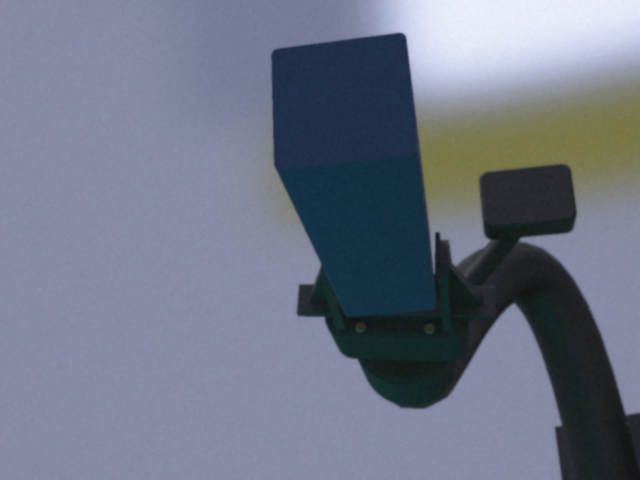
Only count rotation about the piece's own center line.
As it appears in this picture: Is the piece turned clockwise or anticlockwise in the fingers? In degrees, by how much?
anticlockwise, 6 degrees
